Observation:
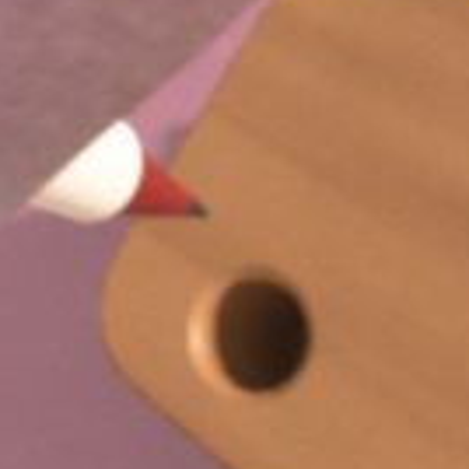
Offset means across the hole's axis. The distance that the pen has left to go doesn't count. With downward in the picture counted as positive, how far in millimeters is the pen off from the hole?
-10.8 mm
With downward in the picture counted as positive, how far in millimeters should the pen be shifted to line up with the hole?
+10.8 mm
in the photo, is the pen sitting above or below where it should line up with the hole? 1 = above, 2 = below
1
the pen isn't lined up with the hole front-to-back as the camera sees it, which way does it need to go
forward, toward the camera
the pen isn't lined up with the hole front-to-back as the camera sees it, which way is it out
back, away from the camera
